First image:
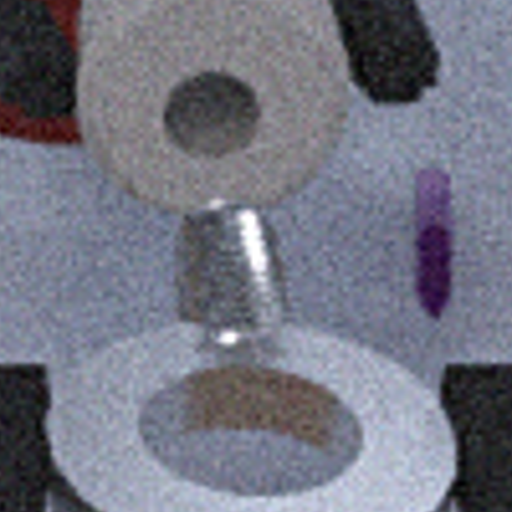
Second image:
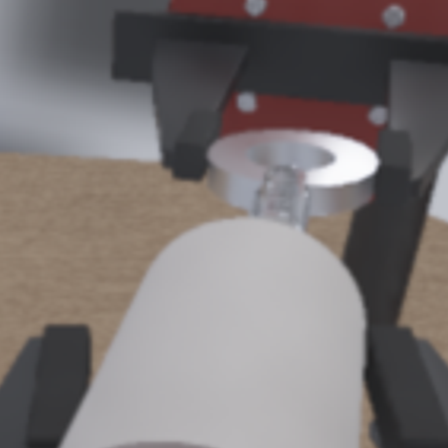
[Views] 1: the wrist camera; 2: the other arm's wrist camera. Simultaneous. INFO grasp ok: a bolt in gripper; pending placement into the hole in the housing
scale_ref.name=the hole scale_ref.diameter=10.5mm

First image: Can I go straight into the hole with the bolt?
Yes. It's lined up and straight, so guide it straight in.
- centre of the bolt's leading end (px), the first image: (225, 243)
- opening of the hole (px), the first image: (211, 116)
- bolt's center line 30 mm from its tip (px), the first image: (245, 430)
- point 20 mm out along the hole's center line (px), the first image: (220, 202)
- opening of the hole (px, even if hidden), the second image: (251, 324)
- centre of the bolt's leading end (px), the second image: (272, 241)
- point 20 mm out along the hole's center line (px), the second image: (266, 264)
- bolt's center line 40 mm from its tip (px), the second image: (292, 160)
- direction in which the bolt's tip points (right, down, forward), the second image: [-0.22, 0.41, -0.89]
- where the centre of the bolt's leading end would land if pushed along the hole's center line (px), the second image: (251, 323)
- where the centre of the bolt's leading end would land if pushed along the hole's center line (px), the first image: (211, 114)
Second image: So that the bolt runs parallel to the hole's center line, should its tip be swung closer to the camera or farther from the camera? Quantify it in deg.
0°
